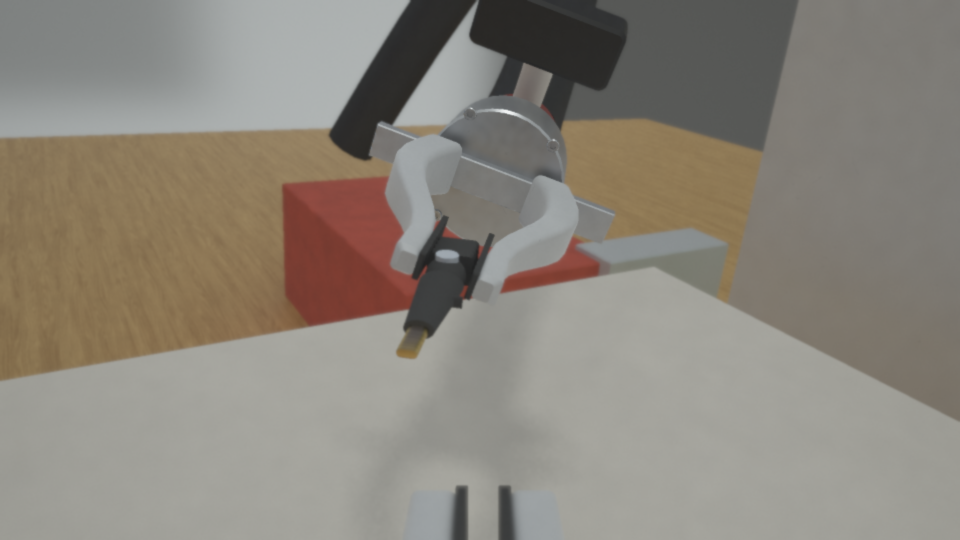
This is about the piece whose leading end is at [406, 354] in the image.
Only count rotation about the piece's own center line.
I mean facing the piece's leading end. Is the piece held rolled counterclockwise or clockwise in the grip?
Counterclockwise

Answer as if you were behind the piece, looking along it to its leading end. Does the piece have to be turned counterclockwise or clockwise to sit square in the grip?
Counterclockwise

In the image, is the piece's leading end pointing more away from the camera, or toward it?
Toward
